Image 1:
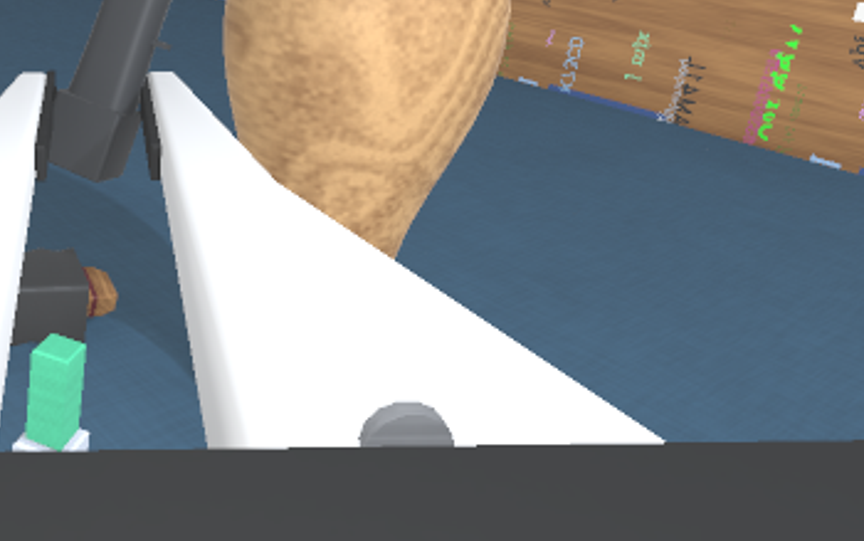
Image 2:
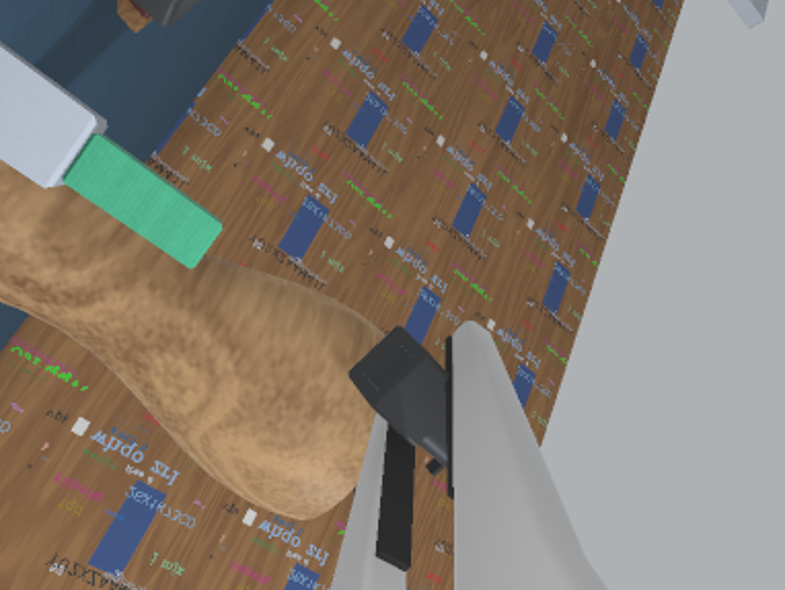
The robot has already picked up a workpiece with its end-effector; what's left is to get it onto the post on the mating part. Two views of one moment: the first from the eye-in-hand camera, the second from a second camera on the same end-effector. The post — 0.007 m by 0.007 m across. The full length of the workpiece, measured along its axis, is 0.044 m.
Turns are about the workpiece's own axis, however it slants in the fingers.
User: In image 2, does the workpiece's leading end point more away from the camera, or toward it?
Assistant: toward
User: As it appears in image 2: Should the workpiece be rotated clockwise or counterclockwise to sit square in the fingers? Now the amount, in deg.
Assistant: clockwise, 23°
